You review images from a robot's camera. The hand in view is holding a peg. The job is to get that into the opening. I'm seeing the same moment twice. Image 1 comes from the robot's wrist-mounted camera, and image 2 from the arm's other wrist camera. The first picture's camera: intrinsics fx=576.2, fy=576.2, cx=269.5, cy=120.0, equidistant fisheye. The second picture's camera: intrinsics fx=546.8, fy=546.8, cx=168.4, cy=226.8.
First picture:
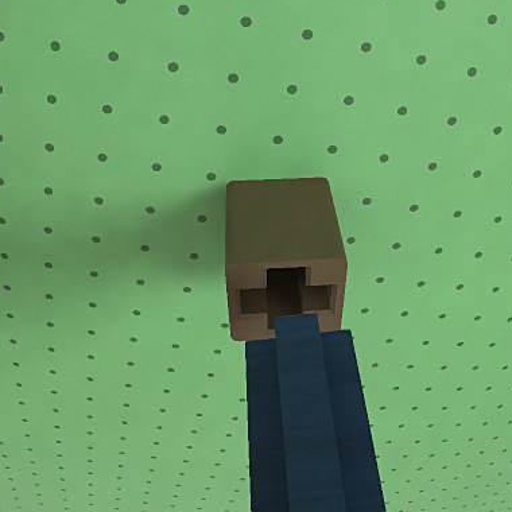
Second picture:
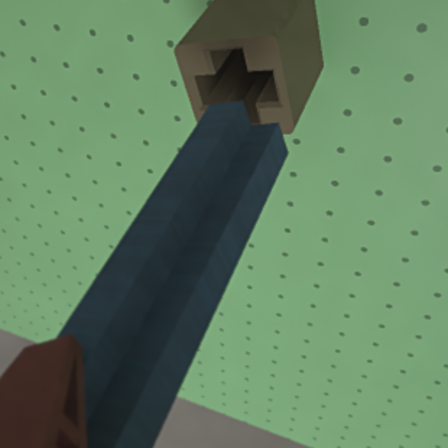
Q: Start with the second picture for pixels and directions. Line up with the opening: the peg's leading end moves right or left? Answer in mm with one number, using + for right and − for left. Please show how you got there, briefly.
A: Tip at [242, 139], opening at [234, 90]
Gap along the axis ≈ 18.9 mm
Pushed straight in, it lands at [268, 92]
Its miss has a component of 30.1 px right
Scale that way ≈ 4.15 px/mm
Offset = 30.1 / 4.15 = 7.3 mm
Final answer: -7.3
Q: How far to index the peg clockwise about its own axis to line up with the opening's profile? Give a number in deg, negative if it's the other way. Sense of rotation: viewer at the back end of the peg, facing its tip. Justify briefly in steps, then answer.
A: Across its tip, its midline runs from [206, 142] to [280, 135]
Matched to the opening, that would run from [205, 139] to [281, 138]
So it's rolled about 5° counterclockwise
Final answer: +5
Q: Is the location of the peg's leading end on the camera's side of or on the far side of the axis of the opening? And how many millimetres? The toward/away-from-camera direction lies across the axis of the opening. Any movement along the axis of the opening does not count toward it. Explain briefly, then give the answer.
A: The second picture: tip at [242, 139], opening at [234, 90]
The first picture: tip at [298, 344], opening at [286, 303]
Let g be the gap along the axis, d the offset away from the second picture's camera, and s the offset to the right in the second picture
s ≈ 7.3 mm
In the second picture it looks 7.7 mm out along the axis: 0.61 g + 0.79 d - 0.03 s = 7.7
In the first picture it looks 1.6 mm across the axis (right is positive): 0.73 d + 0.68 s = 1.6
Solving: g = 18.9 mm, d = -4.6 mm
Final answer: camera's side, 4.6 mm
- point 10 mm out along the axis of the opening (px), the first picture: [289, 336]
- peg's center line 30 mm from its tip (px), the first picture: [314, 483]
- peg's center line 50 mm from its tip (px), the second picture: [140, 321]
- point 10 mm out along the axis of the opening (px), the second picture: [219, 113]
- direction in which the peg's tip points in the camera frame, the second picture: [0.41, -0.69, 0.60]
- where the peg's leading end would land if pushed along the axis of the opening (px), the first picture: [291, 276]
